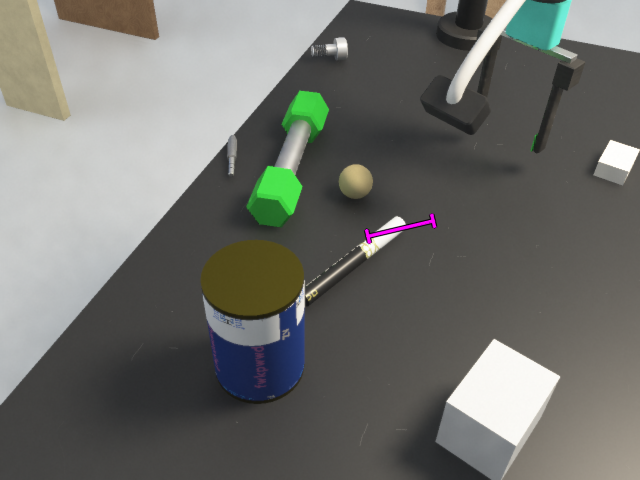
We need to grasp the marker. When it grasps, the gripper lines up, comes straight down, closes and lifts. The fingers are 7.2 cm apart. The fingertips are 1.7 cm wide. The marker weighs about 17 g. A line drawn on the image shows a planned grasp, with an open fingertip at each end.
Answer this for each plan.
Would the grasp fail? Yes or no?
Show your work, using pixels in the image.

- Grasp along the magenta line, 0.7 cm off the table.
Open fingertips: [368, 236] and [433, 220]
Way in: a finger hits the marker at [371, 236].
Answer: Yes
